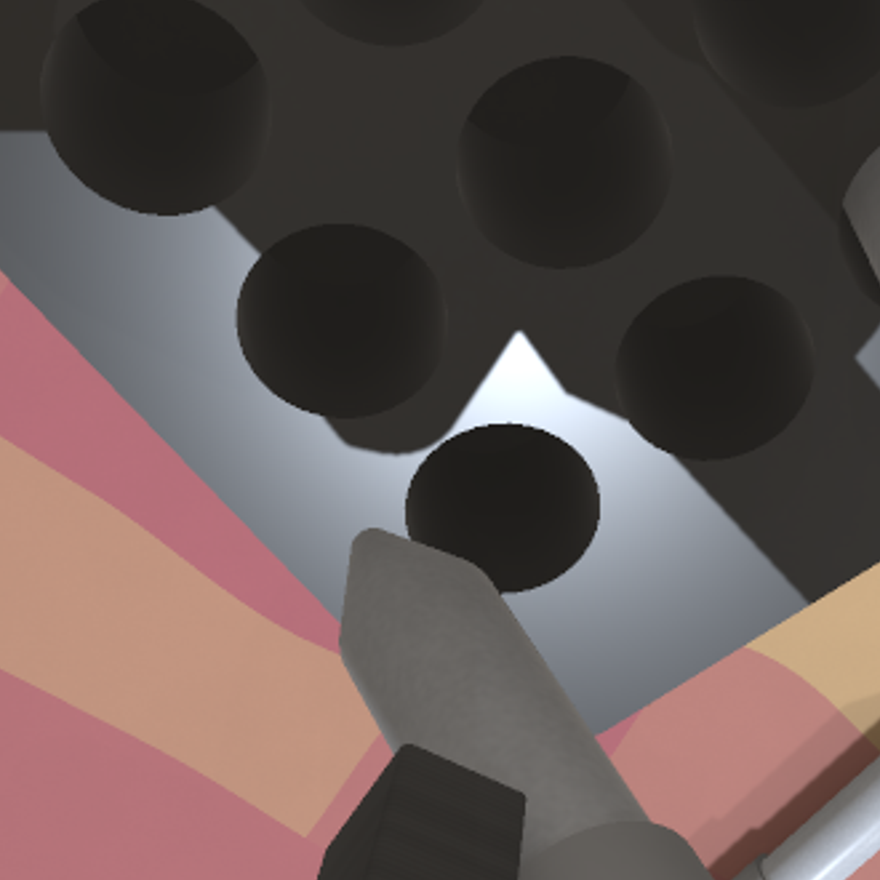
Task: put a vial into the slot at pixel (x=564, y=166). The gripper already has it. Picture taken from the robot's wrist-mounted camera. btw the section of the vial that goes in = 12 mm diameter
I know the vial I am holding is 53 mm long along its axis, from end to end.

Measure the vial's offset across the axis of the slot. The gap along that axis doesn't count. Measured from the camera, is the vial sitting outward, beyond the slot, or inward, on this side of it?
Outward
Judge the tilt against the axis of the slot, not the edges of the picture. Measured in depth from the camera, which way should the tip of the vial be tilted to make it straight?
Away from the camera
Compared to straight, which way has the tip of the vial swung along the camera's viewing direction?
Toward the camera
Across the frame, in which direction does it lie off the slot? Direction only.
left
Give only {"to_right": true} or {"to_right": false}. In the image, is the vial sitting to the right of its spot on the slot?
{"to_right": false}
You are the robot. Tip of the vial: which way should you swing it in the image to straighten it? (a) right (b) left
a
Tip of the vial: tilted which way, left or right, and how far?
17° to the left
